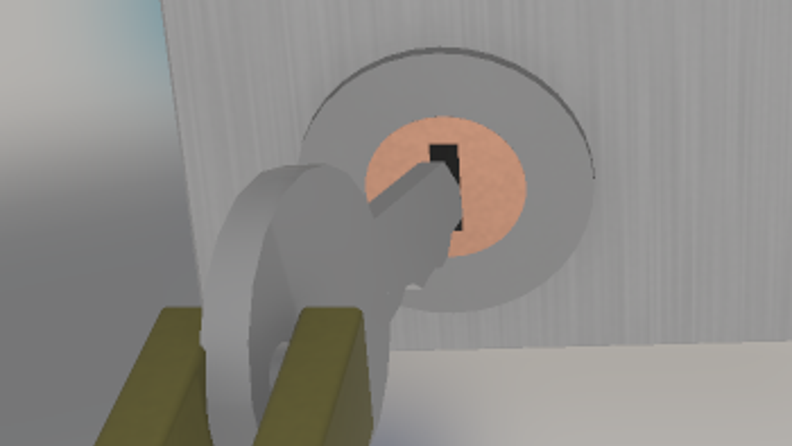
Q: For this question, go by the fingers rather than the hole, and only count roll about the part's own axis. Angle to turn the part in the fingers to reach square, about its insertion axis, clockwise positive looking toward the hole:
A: +5°
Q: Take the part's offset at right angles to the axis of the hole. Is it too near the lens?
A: Yes
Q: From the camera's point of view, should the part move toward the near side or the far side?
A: Toward the far side.
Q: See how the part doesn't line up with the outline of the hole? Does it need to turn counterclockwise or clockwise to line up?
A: clockwise
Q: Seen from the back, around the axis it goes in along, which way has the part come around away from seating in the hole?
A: Counterclockwise
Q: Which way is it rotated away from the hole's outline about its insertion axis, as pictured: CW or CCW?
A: CCW
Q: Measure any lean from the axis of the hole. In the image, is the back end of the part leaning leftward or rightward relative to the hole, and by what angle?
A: Leftward, 16°
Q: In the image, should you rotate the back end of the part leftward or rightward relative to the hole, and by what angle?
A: Rightward, 16°
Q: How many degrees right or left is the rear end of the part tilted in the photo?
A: 16° left.
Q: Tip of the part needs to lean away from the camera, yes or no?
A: No
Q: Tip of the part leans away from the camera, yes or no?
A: Yes
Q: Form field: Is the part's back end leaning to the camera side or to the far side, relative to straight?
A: The back end leans 10° to the camera side.
